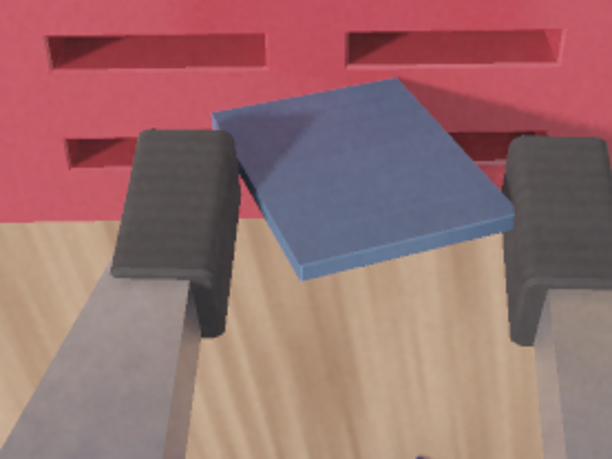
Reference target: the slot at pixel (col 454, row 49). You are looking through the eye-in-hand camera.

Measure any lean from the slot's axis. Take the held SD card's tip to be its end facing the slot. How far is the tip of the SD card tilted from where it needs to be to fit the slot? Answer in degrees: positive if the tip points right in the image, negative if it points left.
-19°
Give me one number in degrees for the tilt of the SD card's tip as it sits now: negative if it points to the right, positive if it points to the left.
+19°
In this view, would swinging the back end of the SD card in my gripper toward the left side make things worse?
No
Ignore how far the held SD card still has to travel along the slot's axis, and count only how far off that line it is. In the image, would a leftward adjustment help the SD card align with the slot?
No
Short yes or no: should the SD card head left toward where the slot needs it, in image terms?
No
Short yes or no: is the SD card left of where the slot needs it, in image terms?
Yes
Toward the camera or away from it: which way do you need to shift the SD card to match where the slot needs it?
Toward
